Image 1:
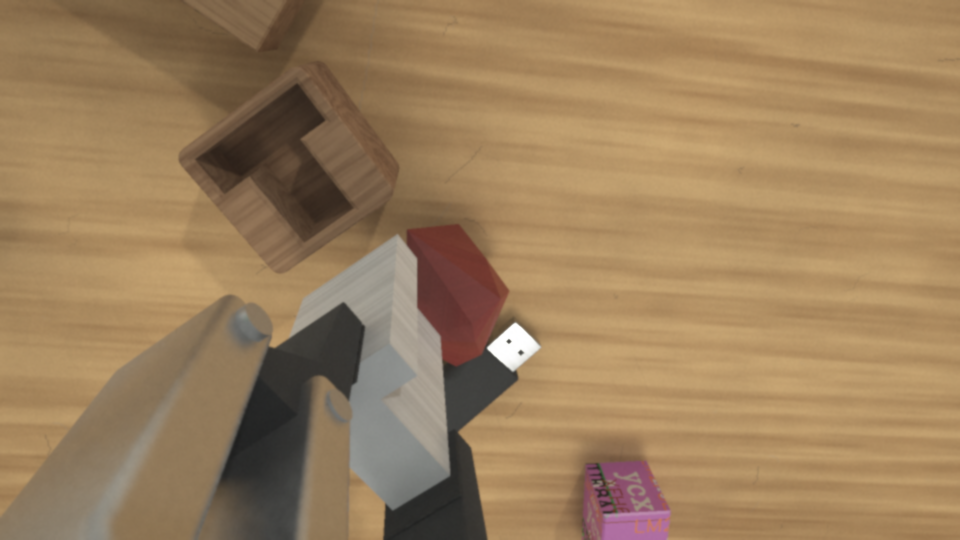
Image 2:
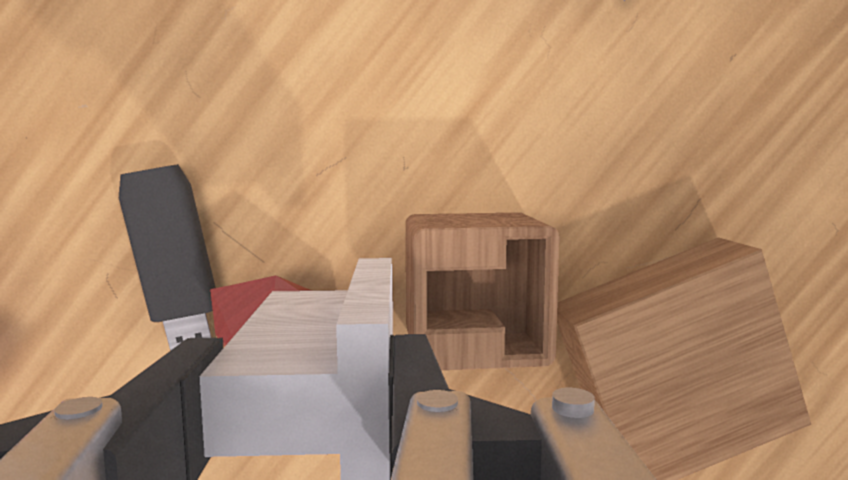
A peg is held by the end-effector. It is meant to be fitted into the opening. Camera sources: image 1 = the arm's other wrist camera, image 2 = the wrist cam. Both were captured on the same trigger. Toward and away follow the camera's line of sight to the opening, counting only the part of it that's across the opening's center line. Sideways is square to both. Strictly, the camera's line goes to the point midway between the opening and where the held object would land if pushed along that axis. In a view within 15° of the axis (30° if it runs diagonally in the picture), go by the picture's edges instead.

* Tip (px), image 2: (333, 317)
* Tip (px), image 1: (385, 309)
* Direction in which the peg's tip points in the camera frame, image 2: [-0.03, -0.15, 0.99]
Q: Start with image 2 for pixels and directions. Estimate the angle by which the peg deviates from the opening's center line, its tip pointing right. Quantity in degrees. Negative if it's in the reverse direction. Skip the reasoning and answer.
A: +3
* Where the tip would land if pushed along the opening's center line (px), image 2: (334, 307)
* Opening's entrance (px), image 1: (287, 176)
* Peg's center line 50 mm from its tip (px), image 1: (373, 441)
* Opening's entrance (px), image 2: (486, 299)
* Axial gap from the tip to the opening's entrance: 8 mm
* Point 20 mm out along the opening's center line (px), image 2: (505, 324)
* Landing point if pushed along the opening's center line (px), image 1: (388, 296)
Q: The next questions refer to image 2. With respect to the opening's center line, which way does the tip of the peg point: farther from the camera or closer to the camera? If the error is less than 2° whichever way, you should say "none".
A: none
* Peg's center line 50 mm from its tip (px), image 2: (296, 414)
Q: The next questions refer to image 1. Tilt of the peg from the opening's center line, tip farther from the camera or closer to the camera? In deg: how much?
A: Closer, 2°
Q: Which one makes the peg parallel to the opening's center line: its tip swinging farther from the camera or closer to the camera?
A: Farther
